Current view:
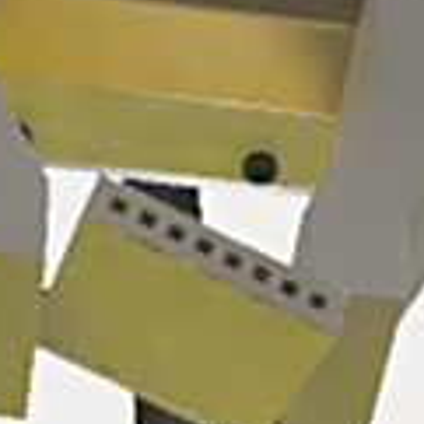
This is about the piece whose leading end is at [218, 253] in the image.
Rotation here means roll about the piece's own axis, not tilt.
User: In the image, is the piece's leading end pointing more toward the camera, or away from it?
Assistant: toward

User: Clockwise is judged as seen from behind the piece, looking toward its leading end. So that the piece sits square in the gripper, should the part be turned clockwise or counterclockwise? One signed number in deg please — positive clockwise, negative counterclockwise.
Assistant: 18

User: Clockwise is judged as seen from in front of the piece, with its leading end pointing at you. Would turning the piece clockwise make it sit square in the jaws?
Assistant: no

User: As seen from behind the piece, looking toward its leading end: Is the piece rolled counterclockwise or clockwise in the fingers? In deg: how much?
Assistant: counterclockwise, 18 deg
